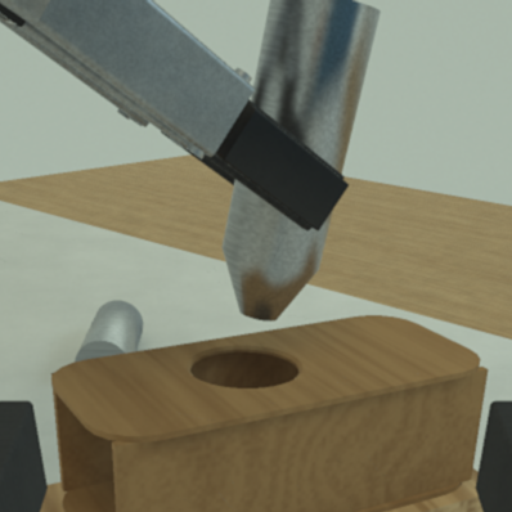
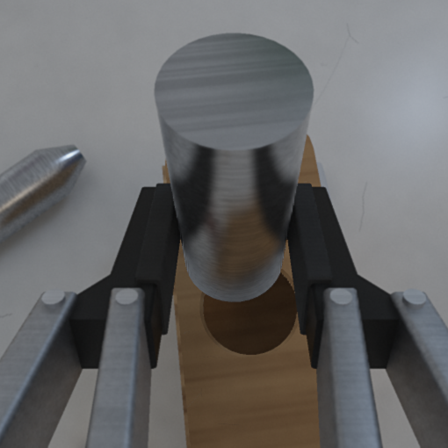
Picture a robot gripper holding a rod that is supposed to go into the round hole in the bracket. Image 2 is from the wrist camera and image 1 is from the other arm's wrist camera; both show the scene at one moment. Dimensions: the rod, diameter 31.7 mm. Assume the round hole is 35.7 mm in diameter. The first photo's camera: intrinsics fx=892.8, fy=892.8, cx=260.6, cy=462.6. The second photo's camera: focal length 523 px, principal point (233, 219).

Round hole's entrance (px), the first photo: (244, 365)
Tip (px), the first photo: (258, 314)
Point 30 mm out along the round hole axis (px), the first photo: (246, 275)
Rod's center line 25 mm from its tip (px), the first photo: (274, 239)
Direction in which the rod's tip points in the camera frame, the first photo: [-0.21, 0.89, 0.39]
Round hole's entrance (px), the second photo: (250, 305)
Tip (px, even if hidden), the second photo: (233, 279)
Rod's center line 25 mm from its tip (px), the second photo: (233, 247)
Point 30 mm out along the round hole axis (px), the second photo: (252, 289)
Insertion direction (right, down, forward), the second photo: [0.01, 0.33, 0.94]
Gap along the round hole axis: 14.7 mm
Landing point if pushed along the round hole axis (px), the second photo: (234, 288)
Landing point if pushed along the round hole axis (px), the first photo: (257, 357)
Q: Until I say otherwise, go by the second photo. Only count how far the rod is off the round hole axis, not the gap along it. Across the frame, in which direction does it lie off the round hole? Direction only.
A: left
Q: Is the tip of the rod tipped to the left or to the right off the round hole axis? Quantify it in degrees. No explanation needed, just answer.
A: 0°
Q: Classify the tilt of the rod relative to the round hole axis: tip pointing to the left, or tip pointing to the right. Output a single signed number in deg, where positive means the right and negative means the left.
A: 0
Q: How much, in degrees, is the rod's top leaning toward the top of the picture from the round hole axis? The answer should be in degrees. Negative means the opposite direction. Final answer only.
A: 11
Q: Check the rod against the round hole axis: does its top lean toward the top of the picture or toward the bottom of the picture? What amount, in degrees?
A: 11° up
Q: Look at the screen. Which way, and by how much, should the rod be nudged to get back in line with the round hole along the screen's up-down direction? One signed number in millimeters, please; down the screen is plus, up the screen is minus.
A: +6.8 mm
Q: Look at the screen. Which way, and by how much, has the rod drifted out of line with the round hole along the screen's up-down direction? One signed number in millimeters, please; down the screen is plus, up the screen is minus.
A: -6.8 mm
